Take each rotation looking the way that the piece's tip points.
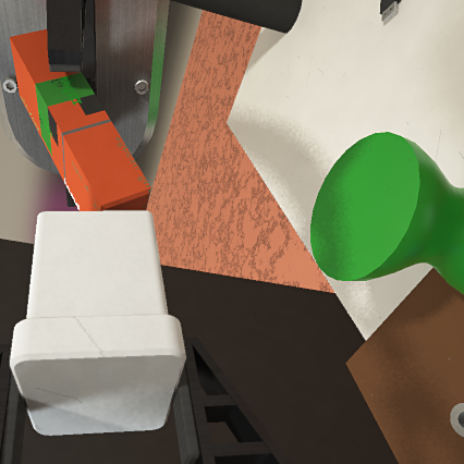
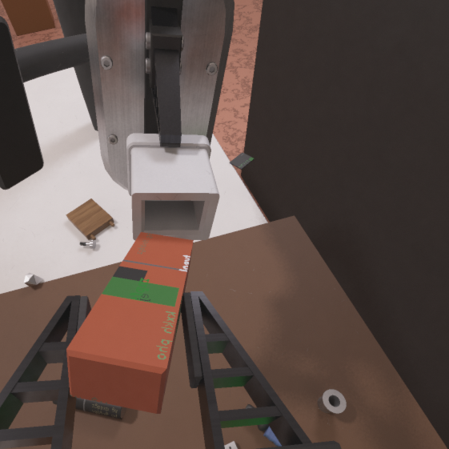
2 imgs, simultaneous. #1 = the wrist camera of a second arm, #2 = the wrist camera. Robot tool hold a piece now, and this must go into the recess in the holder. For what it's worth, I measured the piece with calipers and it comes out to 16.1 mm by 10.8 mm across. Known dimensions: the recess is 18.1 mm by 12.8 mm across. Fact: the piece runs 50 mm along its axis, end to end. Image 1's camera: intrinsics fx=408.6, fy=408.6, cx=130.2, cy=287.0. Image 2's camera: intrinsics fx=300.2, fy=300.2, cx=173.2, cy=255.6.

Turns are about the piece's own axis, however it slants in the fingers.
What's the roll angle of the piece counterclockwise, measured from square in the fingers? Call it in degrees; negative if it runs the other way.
-4
